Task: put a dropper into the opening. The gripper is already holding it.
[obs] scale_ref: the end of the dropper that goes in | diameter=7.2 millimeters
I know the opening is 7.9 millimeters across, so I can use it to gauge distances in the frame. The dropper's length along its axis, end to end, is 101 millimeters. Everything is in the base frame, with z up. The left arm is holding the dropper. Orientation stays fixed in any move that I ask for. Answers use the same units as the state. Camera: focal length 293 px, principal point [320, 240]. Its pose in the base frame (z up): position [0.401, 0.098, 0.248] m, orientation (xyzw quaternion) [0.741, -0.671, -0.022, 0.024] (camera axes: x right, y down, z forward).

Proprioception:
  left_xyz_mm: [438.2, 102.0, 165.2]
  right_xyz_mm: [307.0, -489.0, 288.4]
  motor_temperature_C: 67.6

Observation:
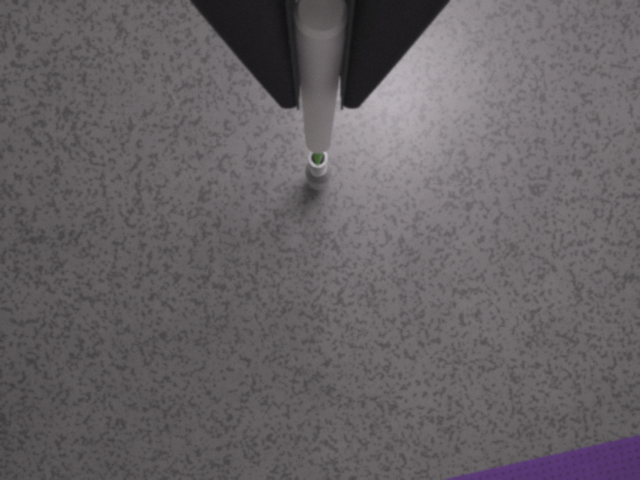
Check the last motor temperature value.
67.6 C

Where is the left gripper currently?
[438.2, 102.0, 165.2]

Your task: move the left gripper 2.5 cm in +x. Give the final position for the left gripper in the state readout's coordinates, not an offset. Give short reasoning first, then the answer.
Now at [438.2, 102.0, 165.2]
Move by [25.0, 0.0, 0.0]
x: 438.2 + 25.0 = 463.2
y: 102.0 + 0.0 = 102.0
z: 165.2 + 0.0 = 165.2
Answer: [463.2, 102.0, 165.2]
